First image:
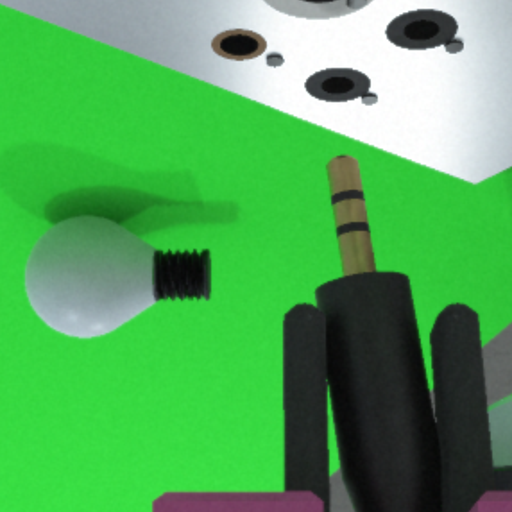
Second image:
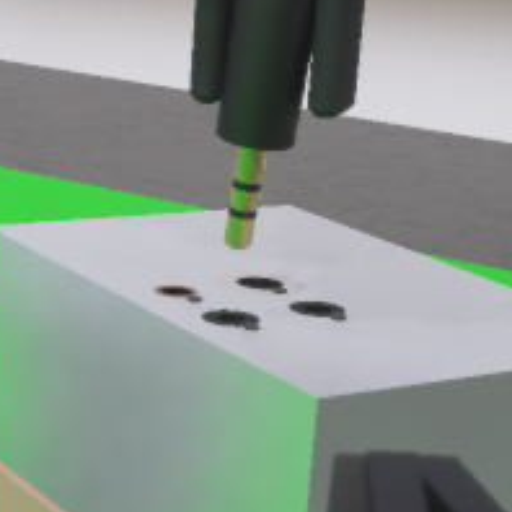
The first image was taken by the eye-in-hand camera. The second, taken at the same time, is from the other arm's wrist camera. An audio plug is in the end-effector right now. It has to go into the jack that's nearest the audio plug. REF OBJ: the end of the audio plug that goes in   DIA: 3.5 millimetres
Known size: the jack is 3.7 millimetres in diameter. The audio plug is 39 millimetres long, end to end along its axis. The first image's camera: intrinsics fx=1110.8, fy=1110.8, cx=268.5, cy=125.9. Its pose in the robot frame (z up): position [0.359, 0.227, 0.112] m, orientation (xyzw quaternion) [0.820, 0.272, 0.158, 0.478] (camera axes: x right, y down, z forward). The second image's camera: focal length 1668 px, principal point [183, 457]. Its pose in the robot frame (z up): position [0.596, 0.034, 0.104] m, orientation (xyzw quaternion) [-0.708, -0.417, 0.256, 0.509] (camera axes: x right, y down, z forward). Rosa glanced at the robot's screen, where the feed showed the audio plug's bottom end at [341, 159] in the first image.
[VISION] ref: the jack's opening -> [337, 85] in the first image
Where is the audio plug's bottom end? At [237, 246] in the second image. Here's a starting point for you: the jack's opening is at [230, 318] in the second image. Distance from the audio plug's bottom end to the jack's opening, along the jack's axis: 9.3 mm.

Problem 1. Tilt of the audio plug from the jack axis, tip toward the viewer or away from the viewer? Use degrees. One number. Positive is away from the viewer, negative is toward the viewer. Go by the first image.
-6.2
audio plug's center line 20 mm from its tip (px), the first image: [371, 344]
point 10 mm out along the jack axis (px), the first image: [340, 165]
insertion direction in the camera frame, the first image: [0.00, -0.87, 0.49]
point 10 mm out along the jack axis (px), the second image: [236, 240]
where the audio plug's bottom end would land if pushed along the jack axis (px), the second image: [231, 318]
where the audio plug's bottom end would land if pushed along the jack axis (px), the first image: [338, 85]
